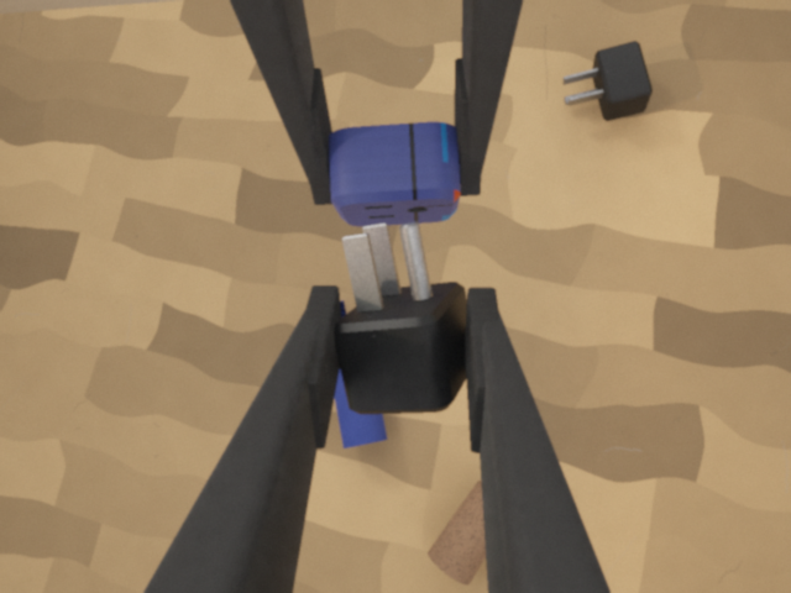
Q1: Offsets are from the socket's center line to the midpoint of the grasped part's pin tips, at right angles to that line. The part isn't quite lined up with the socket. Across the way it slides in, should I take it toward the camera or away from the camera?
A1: away

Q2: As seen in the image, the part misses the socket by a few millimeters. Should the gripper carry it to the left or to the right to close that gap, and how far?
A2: To the right, 3.4 mm

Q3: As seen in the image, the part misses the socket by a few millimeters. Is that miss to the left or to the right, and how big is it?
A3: To the left, 3.4 mm

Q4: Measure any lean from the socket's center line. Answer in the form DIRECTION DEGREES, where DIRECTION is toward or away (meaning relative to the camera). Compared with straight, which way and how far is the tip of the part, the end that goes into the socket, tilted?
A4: toward 19

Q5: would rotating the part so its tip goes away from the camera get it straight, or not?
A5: yes

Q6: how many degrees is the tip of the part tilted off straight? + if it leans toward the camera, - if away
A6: +19°

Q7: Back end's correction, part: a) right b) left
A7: b
